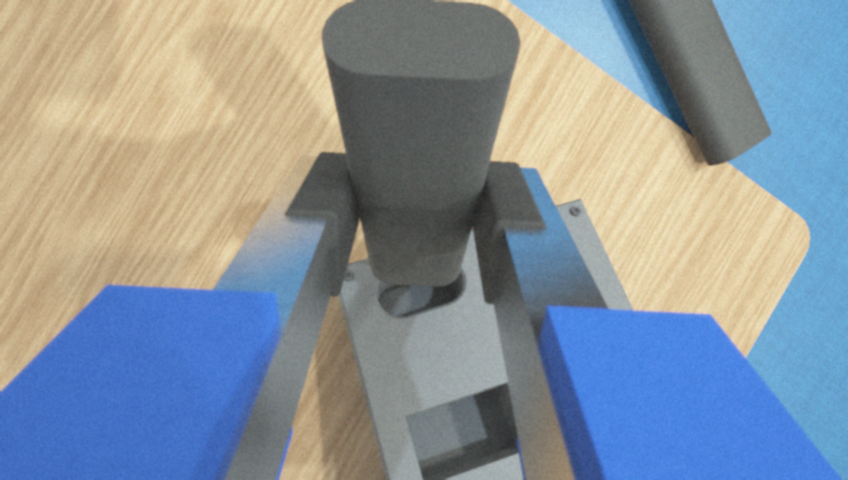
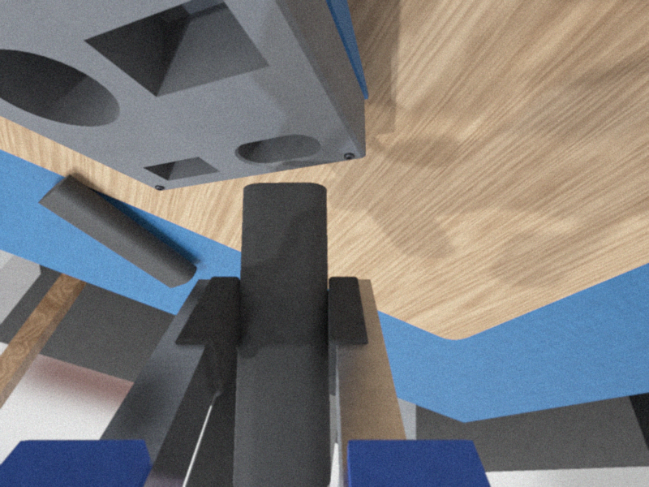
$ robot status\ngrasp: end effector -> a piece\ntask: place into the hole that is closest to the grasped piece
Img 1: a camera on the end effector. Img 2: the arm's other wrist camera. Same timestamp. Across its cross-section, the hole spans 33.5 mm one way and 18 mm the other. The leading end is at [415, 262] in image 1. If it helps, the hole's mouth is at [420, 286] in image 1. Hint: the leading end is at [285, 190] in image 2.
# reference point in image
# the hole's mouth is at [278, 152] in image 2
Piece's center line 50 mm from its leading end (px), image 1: [417, 193]
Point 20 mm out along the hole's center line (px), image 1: [422, 270]
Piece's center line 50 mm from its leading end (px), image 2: [284, 322]
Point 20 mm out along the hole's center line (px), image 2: [277, 201]
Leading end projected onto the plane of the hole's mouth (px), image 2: [286, 157]
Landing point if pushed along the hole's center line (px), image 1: [415, 274]

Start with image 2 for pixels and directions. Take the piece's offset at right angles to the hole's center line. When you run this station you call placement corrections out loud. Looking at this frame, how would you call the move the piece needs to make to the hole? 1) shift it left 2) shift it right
1

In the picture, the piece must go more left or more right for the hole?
More left

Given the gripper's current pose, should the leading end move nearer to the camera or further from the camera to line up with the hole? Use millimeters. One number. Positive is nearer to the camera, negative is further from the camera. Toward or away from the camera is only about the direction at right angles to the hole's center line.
4

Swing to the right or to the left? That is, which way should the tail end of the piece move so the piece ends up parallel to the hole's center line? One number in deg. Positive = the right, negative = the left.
-1

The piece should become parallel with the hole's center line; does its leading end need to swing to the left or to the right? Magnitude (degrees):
Right, 1 degree

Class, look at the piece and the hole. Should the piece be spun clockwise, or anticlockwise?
anticlockwise

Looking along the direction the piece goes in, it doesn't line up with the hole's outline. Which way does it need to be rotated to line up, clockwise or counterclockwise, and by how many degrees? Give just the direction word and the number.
counterclockwise 20

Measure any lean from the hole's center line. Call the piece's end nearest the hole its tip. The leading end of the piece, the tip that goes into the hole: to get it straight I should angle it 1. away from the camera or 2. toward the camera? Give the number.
1
